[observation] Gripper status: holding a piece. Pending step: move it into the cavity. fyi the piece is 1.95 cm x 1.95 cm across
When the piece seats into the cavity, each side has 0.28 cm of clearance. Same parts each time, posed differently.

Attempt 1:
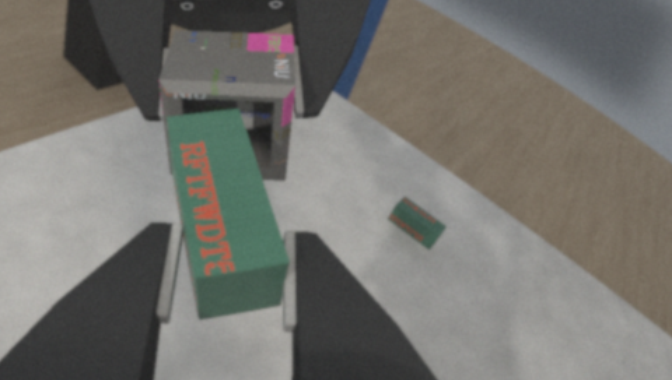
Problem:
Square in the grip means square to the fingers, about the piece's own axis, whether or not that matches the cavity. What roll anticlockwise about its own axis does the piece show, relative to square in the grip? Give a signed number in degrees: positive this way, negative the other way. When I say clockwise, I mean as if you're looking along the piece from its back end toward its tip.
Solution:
0

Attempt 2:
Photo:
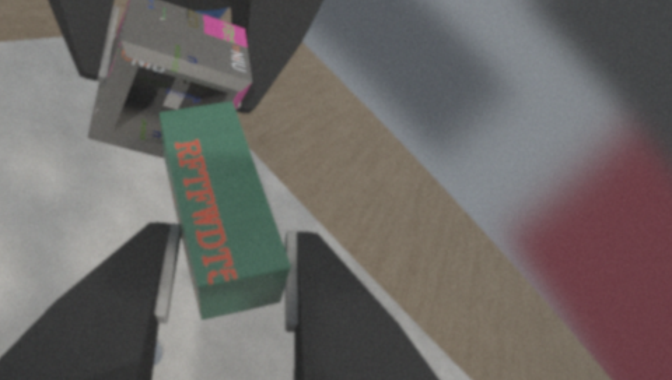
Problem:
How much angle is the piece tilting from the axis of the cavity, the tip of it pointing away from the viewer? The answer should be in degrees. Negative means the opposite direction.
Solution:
-3
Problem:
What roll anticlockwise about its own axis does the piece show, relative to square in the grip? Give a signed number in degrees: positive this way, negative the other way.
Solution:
-1

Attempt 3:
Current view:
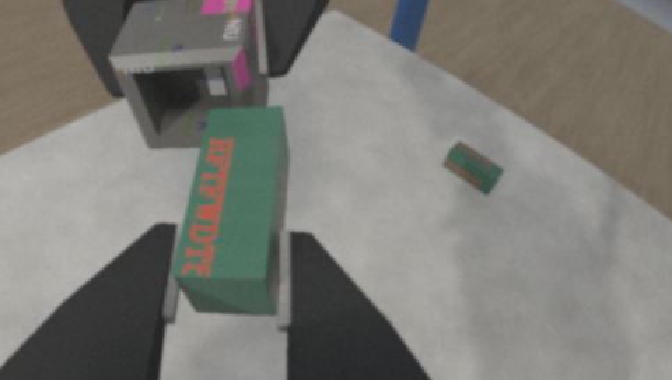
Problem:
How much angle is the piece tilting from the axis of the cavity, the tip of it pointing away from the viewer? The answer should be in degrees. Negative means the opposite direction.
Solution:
1
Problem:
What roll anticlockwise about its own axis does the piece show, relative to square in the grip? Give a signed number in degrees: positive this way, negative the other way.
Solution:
11

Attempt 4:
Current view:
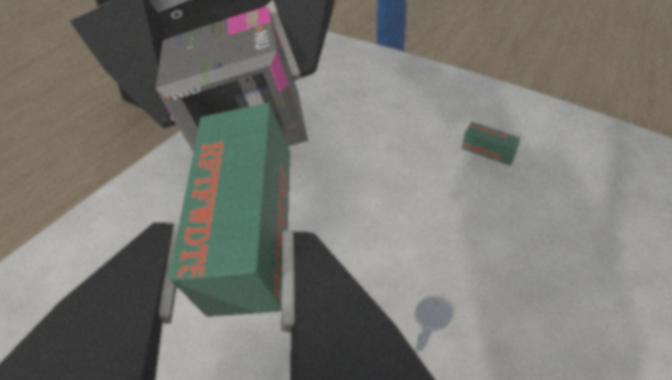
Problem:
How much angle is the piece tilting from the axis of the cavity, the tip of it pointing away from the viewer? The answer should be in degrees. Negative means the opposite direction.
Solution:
-2
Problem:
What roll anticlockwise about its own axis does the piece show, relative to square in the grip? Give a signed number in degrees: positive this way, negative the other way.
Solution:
22

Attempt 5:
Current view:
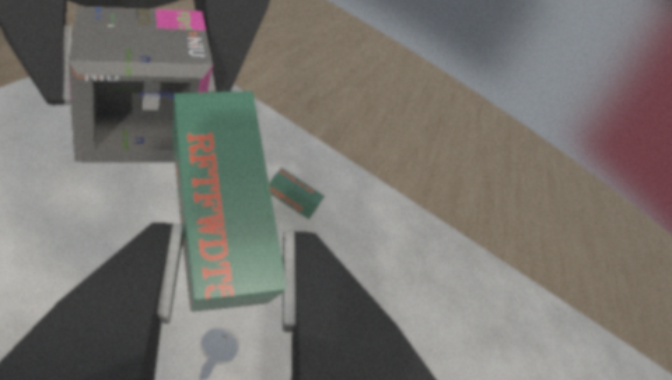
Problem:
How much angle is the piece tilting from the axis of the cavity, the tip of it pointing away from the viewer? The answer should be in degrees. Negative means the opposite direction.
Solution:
-18
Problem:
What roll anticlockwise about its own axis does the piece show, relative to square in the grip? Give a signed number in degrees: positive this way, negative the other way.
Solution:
-8

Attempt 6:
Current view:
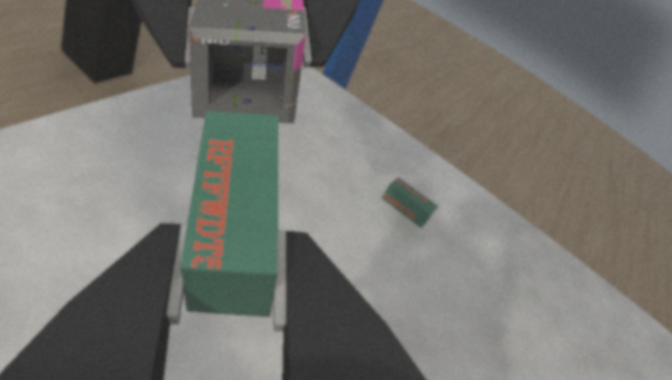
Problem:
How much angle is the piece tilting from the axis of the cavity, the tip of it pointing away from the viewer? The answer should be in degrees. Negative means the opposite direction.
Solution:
0
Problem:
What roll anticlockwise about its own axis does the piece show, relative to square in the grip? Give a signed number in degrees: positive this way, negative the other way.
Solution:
0

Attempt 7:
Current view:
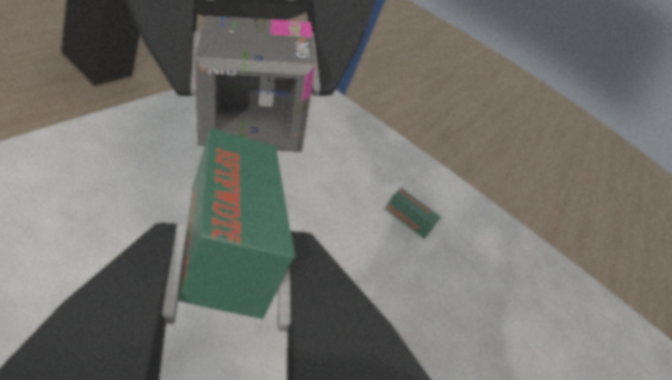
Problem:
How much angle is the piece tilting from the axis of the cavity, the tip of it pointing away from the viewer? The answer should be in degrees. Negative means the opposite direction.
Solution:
17
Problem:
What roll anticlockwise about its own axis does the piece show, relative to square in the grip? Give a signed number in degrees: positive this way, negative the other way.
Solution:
-15

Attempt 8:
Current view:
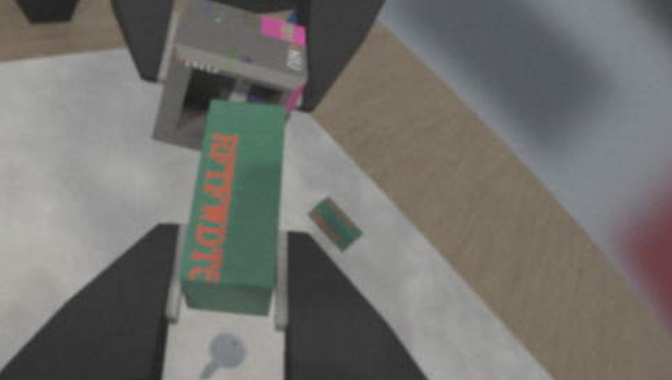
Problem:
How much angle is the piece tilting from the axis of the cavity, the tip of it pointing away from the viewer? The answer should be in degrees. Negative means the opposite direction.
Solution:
-7
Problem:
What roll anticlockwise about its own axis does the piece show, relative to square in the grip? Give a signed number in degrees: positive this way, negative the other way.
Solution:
0
